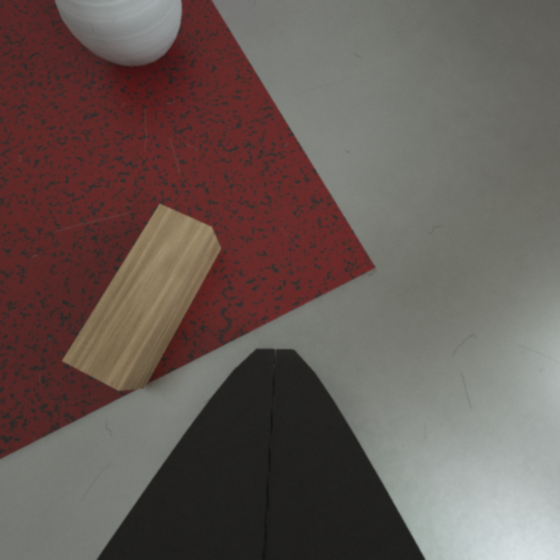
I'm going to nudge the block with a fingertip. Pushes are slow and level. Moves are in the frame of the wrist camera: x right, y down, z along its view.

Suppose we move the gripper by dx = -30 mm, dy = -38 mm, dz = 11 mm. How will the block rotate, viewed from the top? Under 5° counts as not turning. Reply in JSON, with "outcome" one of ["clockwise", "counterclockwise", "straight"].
{"outcome": "counterclockwise"}

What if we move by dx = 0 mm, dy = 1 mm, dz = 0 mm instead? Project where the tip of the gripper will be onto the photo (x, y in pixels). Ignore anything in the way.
(275, 359)
